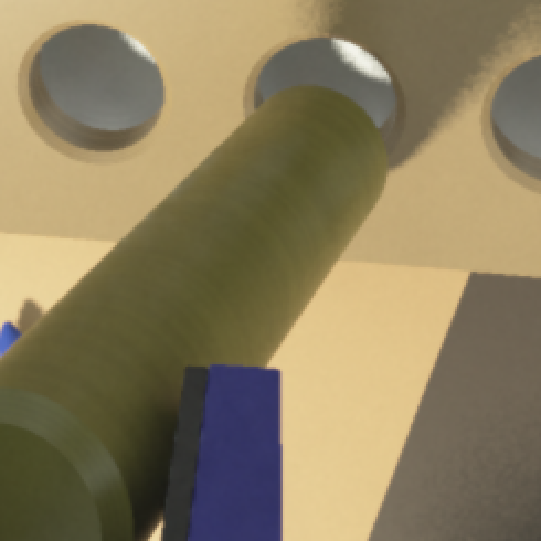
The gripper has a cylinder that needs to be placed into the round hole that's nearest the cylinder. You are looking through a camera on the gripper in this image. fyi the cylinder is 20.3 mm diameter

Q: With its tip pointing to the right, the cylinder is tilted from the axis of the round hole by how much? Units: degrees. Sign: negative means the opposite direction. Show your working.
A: Tip at (319, 151)
50 mm back along its center line: (184, 313)
If it were straight, that would be at (283, 389)
The difference has a component of 109.6 px to the left
At about 9.42 px/mm, that's 109.6 / 9.42 = 11.6 mm
Its rear end leans asin(11.6 / 50) = 13° that way, so its tip points to the right
So: 13
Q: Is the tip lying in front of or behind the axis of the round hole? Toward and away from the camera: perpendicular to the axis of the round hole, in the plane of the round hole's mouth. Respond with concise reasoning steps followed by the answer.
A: Tip at (319, 151), round hole at (323, 108)
Gap along the axis ≈ 7.9 mm
Pushed straight in, it lands at (324, 124)
Its miss has a component of 15.9 px away from the viewer
Scale that way ≈ 6.29 px/mm
Offset = 15.9 / 6.29 = 2.5 mm
So: Behind
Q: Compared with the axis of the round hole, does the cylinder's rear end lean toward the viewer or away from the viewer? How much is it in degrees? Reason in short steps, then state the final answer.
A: Tip at (319, 151)
50 mm back along its center line: (184, 313)
If it were straight, that would be at (283, 389)
The difference has a component of 44.3 px toward the viewer
At about 8.02 px/mm, that's 44.3 / 8.02 = 5.5 mm
Its rear end leans asin(5.5 / 50) = 6° that way, so its tip points away from the viewer
So: 6° toward
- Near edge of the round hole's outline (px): (333, 43)
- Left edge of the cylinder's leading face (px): (264, 136)
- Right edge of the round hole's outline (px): (395, 121)
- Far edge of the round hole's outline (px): (314, 171)
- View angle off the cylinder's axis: 27°
